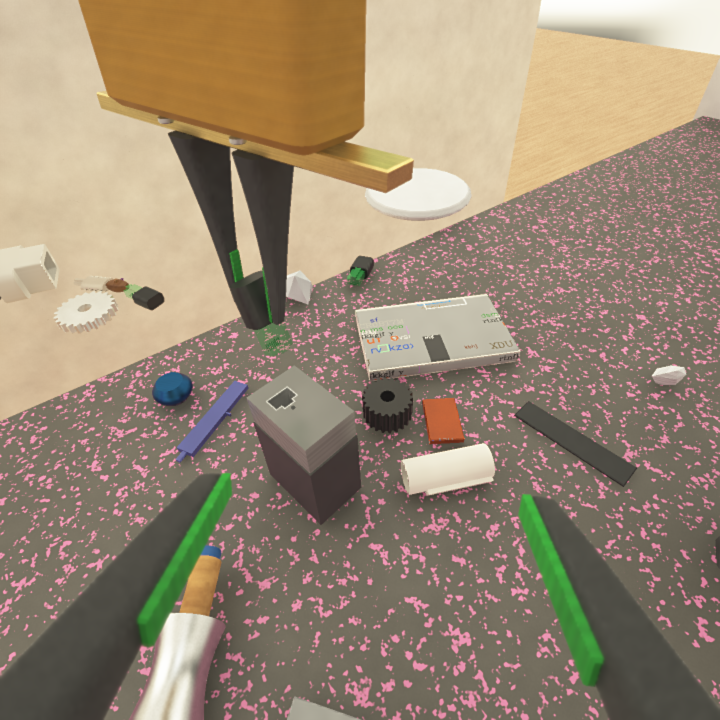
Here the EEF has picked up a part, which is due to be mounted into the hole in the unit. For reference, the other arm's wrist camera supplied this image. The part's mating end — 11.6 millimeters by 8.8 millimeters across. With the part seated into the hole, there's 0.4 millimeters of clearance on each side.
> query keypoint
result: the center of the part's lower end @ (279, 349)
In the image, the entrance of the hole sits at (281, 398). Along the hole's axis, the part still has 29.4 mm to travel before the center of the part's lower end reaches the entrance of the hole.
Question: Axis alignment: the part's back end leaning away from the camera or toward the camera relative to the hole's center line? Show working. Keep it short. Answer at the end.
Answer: If it were straight, the part would be seen about 48° from end-on
It's seen about 67° from end-on
Its back end leans 67 - 48 = 19° away from the camera, so its leading end points toward the camera
Final answer: Away

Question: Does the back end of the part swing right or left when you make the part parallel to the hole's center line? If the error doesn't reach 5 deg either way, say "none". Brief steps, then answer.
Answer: Leading end at (279, 349)
30 mm back along its center line: (253, 288)
If it were straight, that would be at (267, 295)
The difference has a component of 12.0 px left
At about 2.49 px/mm, that's 12.0 / 2.49 = 4.8 mm
Its back end leans asin(4.8 / 30) = 9° that way, so its leading end points right
Final answer: Right

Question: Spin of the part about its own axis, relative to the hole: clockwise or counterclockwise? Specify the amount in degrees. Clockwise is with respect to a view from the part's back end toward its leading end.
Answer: Counterclockwise, 3 deg

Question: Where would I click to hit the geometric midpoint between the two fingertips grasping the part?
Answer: (258, 312)

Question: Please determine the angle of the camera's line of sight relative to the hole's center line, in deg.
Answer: 42 deg

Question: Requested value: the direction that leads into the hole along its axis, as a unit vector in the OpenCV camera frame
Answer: [0.04, 0.72, 0.70]

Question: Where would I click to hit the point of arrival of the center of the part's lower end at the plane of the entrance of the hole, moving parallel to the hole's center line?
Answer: (288, 392)
